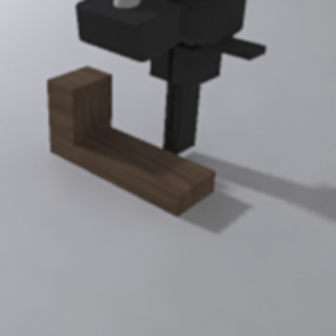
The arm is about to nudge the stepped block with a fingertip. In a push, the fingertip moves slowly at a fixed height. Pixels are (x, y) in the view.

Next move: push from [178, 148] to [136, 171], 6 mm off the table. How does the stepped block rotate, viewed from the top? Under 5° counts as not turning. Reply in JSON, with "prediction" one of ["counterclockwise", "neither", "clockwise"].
{"prediction": "clockwise"}
